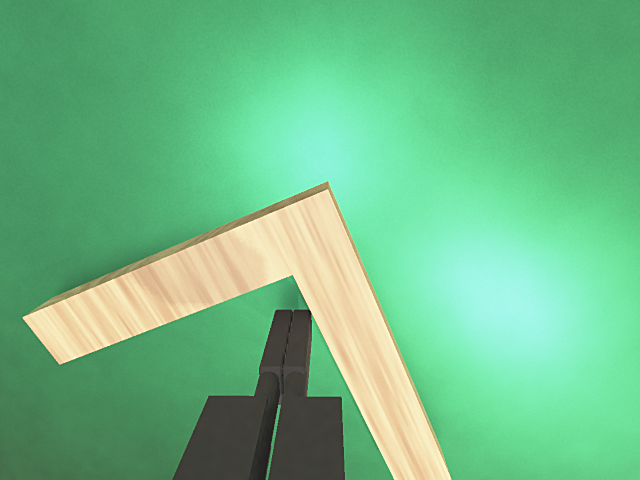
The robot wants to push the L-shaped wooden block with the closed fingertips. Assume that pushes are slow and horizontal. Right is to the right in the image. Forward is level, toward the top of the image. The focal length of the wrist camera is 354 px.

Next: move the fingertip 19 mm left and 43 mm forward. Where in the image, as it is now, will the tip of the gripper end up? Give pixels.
(241, 228)

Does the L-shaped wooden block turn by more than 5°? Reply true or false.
false
